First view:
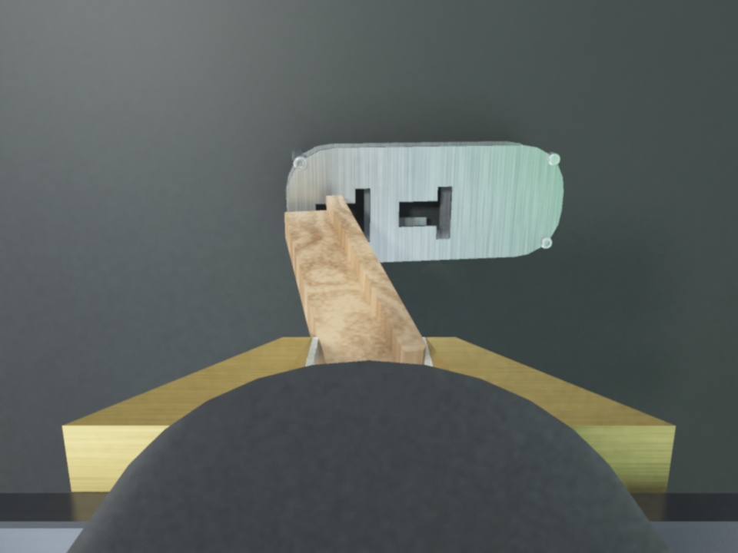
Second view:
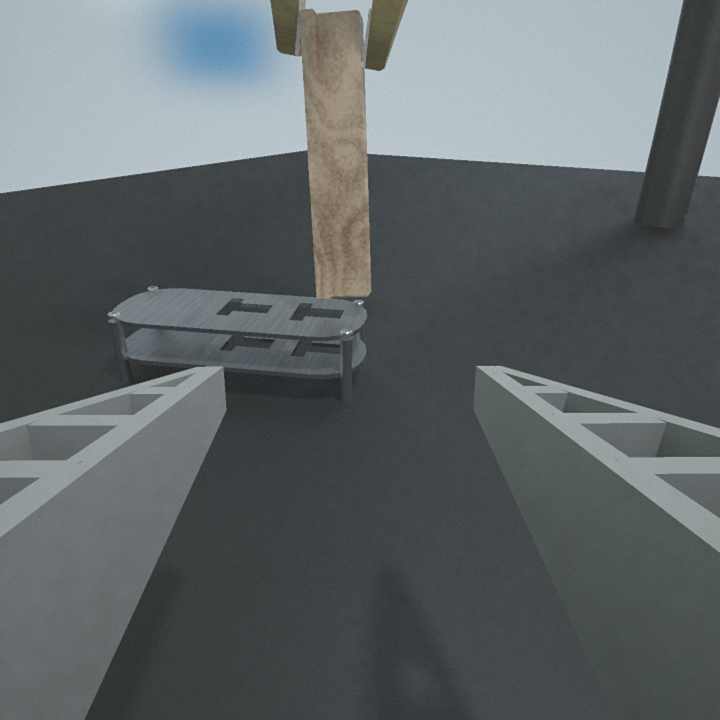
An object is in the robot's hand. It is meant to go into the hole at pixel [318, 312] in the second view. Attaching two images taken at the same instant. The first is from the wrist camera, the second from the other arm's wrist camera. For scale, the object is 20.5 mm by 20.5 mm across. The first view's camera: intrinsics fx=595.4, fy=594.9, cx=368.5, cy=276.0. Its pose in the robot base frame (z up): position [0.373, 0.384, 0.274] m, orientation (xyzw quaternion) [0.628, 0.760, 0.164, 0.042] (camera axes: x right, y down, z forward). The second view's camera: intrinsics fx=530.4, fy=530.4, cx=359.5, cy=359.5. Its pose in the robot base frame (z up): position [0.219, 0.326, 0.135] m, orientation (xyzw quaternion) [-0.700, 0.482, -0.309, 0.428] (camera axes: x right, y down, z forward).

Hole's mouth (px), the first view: (343, 216)
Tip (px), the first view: (313, 222)
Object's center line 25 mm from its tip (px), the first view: (323, 249)
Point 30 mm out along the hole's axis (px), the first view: (352, 234)
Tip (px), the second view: (345, 295)
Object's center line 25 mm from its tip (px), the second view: (343, 234)
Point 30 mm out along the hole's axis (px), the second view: (317, 243)
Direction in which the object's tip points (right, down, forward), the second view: [0.04, 0.95, 0.30]
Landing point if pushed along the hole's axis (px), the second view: (345, 314)
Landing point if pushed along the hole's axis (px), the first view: (311, 217)
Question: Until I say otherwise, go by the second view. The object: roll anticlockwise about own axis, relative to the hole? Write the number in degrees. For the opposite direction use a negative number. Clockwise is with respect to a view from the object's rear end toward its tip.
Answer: 0
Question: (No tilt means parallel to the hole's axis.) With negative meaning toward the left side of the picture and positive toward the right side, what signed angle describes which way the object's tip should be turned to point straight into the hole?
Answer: -3°
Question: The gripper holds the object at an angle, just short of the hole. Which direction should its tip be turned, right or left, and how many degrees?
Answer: Left, 3 degrees
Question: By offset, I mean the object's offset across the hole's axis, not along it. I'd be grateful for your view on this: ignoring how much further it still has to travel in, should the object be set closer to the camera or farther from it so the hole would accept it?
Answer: farther
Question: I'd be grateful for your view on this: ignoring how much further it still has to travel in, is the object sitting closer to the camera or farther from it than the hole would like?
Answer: closer
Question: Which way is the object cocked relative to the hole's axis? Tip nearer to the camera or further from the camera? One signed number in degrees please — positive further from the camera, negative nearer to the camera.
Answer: -9
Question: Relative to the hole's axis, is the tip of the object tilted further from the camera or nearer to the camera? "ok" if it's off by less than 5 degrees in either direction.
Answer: Nearer
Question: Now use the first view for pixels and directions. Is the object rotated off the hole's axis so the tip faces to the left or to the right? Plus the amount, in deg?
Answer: 4 degrees left
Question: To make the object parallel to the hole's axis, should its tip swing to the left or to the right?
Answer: Right
